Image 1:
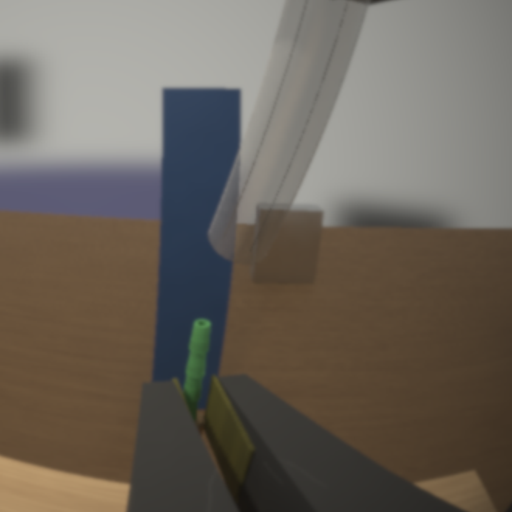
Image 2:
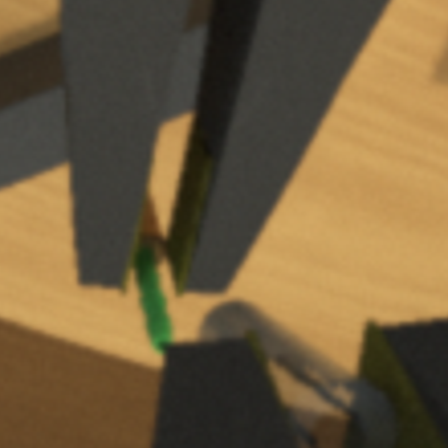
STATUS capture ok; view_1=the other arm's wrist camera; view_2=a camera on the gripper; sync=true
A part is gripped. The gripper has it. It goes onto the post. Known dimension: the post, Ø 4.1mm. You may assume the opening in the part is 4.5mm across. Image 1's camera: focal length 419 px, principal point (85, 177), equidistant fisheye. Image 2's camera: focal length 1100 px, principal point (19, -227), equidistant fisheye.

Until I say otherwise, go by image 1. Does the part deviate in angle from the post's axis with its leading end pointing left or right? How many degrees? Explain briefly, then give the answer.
Leading end at (237, 243)
30 mm back along its center line: (315, 41)
If it were straight, that would be at (246, 30)
The difference has a component of 58.7 px right
At about 7.78 px/mm, that's 58.7 / 7.78 = 7.5 mm
Its tail end leans asin(7.5 / 30) = 14° that way, so its leading end points left
Answer: 14 degrees left

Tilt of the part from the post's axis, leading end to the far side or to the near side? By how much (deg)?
22 degrees to the far side

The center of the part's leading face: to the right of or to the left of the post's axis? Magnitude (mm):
4.3 mm right

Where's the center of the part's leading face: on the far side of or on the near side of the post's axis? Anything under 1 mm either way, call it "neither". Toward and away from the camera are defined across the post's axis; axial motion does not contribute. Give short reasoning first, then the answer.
Image 1: leading end at (237, 243), post at (202, 323)
Image 2: leading end at (234, 335), post at (163, 345)
Let g be the gap along the axis, d the offset away from image 1's camera, and s the offset to the right in image 1
s ≈ 4.3 mm
In image 1 it looks 11.8 mm out along the axis: 0.88 g + 0.48 d - 0.01 s = 11.8
In image 2 it looks 8.4 mm across the axis (right is positive): -0.66 d - 0.75 s = 8.4
Solving: g = 23.1 mm, d = -17.6 mm
Answer: Near side

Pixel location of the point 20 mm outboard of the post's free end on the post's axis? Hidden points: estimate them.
(212, 228)

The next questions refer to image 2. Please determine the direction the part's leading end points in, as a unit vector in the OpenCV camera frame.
[0.03, 0.34, 0.94]

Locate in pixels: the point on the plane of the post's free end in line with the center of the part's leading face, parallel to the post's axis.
(202, 241)

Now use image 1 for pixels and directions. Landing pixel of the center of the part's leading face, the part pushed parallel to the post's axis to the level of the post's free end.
(218, 375)

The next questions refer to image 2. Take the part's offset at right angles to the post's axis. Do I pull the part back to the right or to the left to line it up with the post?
left

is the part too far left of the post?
no
